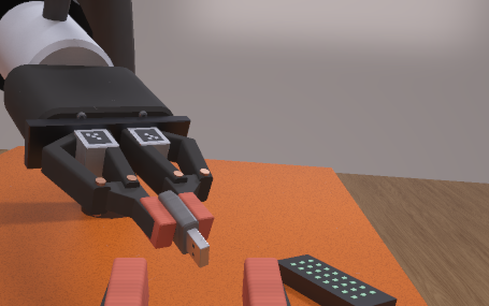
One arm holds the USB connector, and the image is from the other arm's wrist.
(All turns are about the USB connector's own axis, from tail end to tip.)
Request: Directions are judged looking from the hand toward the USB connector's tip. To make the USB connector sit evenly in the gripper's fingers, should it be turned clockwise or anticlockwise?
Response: Anticlockwise

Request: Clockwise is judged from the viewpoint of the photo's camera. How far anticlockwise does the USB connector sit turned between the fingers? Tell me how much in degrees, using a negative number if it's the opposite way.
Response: 15.3

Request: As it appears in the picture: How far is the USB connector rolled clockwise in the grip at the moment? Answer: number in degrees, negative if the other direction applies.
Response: -15.3
